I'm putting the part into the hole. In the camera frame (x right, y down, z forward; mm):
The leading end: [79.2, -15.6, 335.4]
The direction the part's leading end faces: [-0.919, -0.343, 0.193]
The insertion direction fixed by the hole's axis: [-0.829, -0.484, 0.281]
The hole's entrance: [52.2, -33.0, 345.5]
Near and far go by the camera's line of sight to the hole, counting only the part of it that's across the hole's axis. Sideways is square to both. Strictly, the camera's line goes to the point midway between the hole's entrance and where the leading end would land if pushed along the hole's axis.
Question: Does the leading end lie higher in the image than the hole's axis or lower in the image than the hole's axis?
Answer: Lower
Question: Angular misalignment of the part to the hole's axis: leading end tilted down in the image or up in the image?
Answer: Down
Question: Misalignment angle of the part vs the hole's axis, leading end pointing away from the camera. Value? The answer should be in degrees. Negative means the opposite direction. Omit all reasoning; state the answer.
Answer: -6.5
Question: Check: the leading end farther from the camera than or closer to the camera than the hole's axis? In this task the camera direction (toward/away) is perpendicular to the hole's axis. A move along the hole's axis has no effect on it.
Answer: Closer
